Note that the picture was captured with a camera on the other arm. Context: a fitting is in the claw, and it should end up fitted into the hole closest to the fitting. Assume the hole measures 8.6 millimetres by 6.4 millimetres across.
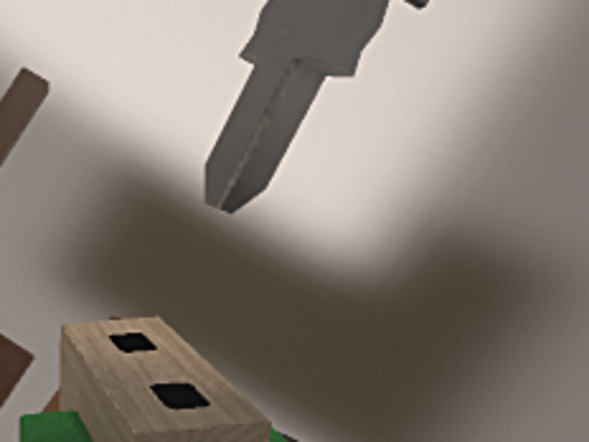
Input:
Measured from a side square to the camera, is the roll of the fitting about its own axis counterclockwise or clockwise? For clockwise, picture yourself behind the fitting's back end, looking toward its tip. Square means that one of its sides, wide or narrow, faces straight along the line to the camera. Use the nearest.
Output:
Counterclockwise
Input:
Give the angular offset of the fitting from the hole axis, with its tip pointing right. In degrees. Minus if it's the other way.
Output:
-22
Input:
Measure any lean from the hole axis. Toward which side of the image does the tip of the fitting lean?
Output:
Left
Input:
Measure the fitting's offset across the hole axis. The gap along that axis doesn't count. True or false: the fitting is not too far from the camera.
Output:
False
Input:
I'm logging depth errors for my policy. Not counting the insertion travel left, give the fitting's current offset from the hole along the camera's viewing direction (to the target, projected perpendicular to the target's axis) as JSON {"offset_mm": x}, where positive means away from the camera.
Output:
{"offset_mm": 3.1}
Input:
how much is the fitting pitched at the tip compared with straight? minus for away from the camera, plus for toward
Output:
+12°
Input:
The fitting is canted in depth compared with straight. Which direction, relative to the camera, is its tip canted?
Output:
Toward the camera
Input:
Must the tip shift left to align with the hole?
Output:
Yes
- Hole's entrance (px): (179, 395)
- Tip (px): (218, 209)
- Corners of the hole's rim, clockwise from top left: (146, 384), (189, 381), (214, 406), (168, 410)
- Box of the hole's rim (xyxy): [146, 381, 214, 410]
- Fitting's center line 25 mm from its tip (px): (319, 12)
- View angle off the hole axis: 65°
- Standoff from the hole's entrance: 25.8 mm
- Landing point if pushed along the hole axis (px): (201, 388)
